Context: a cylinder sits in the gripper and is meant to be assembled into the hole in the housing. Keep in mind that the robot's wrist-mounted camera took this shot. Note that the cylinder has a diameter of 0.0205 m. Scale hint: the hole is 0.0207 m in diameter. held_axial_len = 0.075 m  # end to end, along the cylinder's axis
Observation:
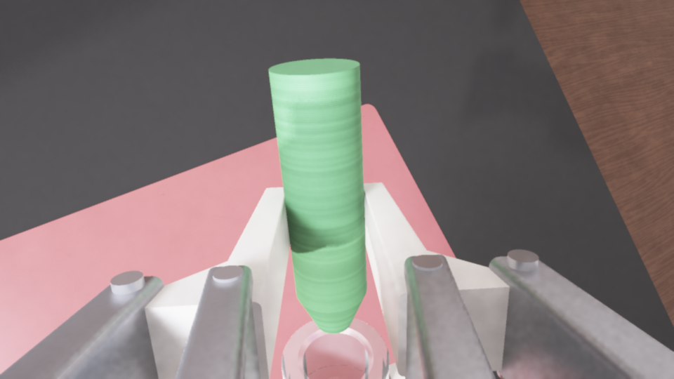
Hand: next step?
Tilt the cylinder's tail end 6° closer to the camera, pivoting on its tip. Move the cylinder 2 mm closer to the camera. Then push it straight in.

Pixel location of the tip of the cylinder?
(334, 321)

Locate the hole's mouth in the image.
(335, 356)

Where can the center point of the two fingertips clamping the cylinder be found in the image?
(325, 211)

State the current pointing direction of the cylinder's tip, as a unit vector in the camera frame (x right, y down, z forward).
[0.05, 0.90, 0.43]

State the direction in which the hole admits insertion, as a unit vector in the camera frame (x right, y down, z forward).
[0.02, 0.85, 0.52]

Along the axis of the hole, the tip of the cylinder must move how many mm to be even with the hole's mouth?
14 mm

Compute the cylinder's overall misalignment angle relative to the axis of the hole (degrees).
6°
